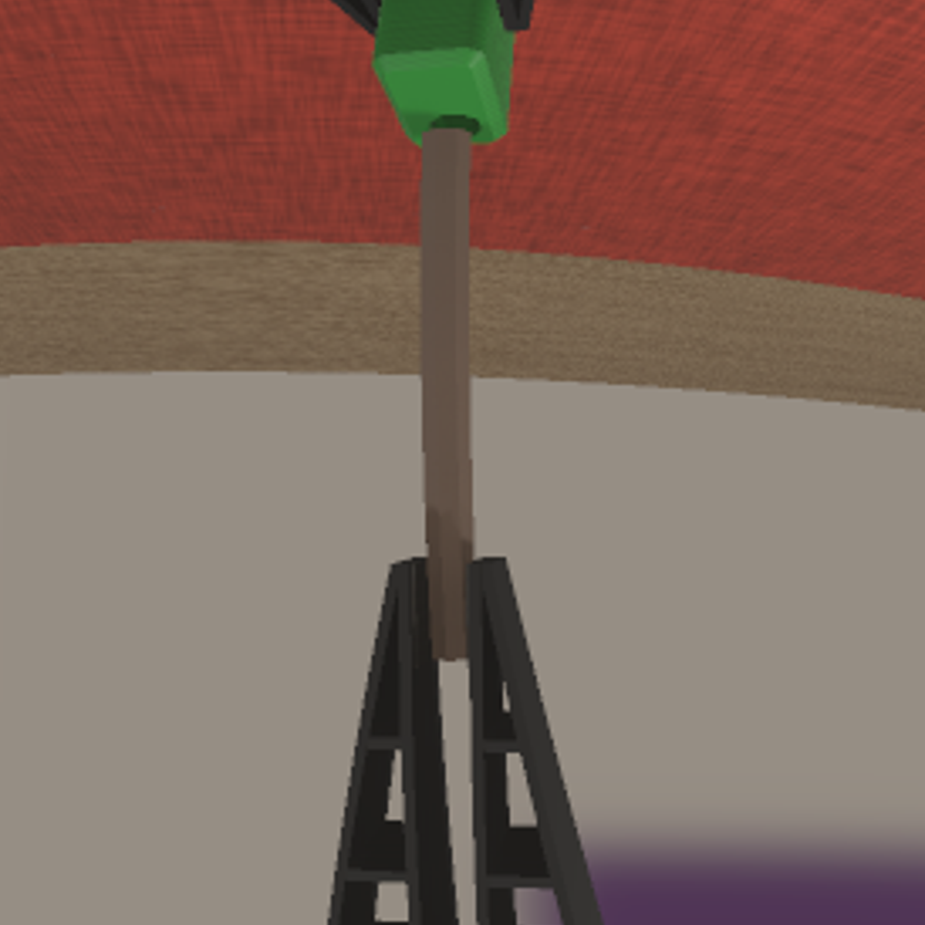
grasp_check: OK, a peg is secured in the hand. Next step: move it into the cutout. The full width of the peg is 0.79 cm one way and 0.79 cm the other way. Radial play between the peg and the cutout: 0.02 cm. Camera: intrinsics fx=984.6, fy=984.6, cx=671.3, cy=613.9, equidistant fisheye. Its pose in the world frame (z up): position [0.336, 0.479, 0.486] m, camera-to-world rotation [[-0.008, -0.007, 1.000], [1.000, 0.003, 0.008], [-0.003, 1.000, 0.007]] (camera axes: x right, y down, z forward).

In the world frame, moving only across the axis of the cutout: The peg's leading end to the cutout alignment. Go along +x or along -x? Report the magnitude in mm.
-x, 0.1 mm
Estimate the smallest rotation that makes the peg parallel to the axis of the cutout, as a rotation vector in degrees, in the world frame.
[0, -14, 0]
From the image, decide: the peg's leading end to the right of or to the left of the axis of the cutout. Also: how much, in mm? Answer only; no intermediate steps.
Left, 1.5 mm
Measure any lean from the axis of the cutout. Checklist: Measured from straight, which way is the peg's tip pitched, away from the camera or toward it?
The tip is pitched 13° toward the camera.
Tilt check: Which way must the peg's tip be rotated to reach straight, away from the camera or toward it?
The tip must be rotated 13° away from the camera.
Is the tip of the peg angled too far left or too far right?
Too far left
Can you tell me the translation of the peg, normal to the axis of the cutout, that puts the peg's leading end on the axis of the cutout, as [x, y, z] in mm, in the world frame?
[-0.1, 1.6, 0.0]
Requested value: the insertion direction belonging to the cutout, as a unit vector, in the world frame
[0.04, 0.00, -1.00]
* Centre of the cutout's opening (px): (456,126)
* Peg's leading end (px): (446,134)
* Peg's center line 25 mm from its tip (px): (444,281)
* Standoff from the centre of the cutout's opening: 1.4 mm
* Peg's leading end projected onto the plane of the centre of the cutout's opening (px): (446,127)
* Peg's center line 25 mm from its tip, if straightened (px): (434,272)
